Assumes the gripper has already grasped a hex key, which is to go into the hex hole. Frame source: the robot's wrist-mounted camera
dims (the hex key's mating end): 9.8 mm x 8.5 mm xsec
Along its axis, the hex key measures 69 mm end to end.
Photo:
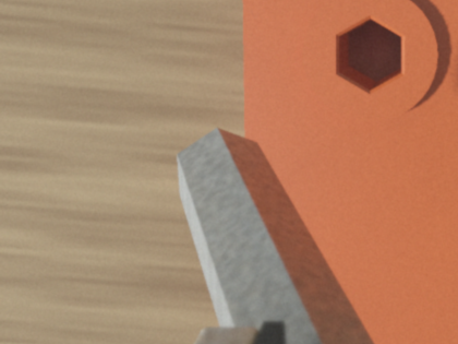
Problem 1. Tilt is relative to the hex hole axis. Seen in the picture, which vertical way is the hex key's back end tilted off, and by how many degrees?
Down, 14°
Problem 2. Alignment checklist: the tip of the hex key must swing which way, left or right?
right
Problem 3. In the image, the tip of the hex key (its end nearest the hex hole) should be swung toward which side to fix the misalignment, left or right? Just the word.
right
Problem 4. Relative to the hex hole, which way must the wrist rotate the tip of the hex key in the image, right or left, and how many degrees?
Right, 26 degrees
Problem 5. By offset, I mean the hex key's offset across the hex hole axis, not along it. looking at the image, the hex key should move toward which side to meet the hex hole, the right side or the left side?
the right side
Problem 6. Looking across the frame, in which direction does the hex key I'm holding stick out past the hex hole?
To the left.
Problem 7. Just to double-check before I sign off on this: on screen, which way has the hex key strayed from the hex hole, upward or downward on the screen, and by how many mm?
Downward, 11 mm
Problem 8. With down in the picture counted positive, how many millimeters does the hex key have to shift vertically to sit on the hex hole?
-11 mm
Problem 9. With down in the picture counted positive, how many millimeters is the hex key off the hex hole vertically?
11 mm
